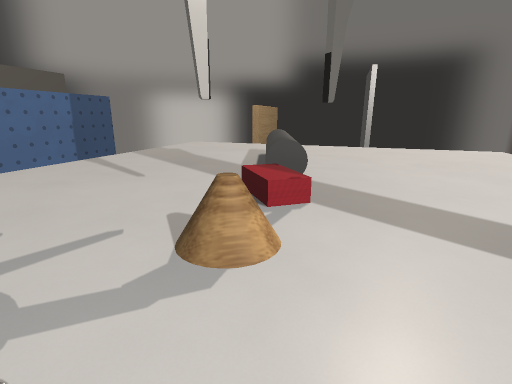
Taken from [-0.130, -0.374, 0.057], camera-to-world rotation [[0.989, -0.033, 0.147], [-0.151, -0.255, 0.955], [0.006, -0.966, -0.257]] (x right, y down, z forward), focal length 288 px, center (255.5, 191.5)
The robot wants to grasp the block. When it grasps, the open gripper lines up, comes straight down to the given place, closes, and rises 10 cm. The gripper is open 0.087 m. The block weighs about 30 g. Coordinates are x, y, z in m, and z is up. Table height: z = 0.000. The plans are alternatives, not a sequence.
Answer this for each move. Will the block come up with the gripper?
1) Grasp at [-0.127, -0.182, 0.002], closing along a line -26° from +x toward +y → No
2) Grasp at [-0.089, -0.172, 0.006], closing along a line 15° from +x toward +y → Yes
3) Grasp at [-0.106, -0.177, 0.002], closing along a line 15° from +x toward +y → Yes
